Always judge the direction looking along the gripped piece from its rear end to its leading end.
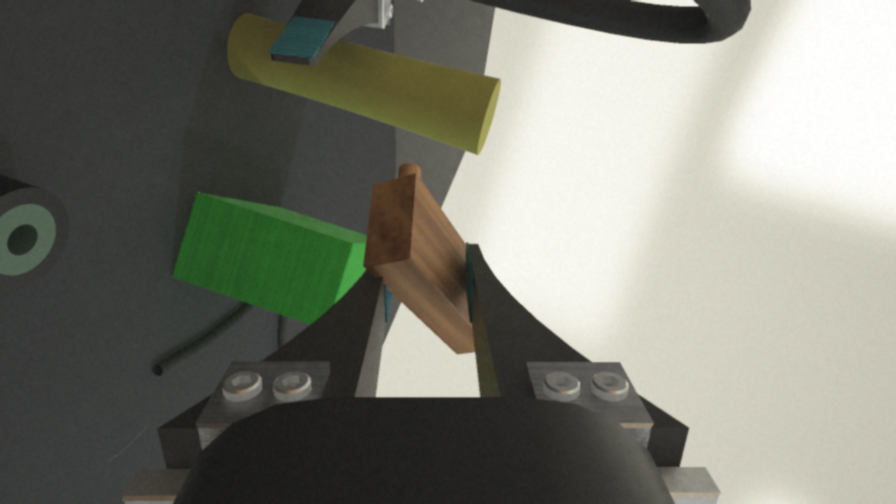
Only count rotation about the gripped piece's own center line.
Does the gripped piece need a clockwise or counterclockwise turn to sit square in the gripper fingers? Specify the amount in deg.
clockwise, 24 degrees
